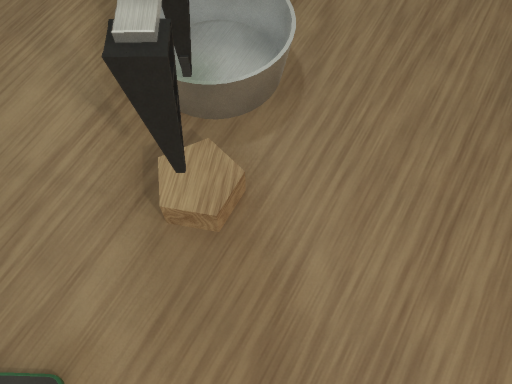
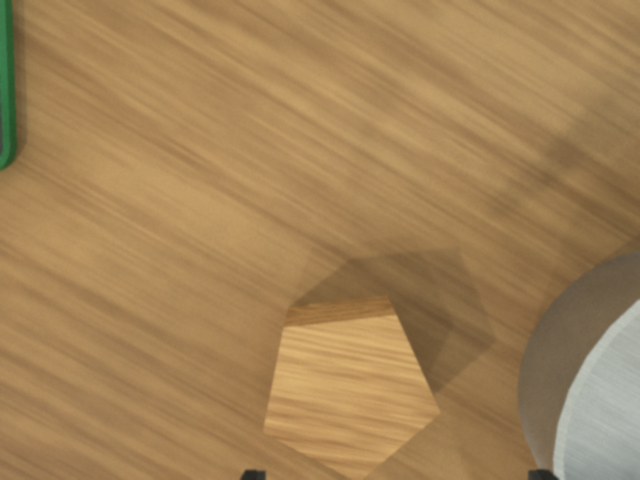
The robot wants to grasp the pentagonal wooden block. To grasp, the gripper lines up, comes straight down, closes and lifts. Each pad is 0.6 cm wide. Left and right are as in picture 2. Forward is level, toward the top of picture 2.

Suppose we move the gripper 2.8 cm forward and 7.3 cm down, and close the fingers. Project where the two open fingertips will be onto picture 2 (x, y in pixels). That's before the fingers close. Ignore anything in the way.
(284, 309) and (460, 309)

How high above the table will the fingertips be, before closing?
1.7 cm

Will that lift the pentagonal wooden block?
No

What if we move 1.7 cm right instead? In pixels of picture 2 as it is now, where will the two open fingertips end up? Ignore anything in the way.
(330, 479) and (591, 479)

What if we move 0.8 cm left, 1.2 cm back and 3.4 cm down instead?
(254, 454) and (462, 454)

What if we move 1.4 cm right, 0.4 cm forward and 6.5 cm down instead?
(319, 373) and (500, 373)
